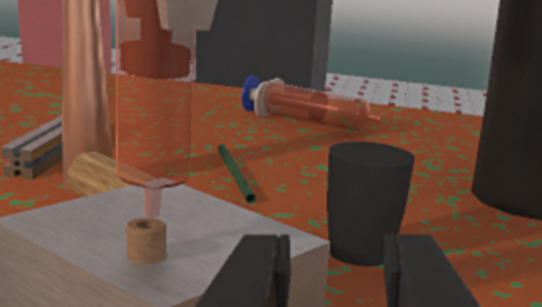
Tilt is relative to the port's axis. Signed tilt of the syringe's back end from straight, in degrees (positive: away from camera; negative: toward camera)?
-3°
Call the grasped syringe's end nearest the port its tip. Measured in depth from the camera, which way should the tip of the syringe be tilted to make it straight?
Toward the camera
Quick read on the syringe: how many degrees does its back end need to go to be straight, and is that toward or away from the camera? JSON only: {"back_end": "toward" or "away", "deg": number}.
{"back_end": "away", "deg": 3}
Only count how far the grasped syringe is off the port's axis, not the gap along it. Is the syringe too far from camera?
Yes
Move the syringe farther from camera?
No
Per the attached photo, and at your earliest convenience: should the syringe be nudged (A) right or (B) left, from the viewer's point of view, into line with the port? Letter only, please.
B
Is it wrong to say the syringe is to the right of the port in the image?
No
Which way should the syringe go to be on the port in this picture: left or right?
left
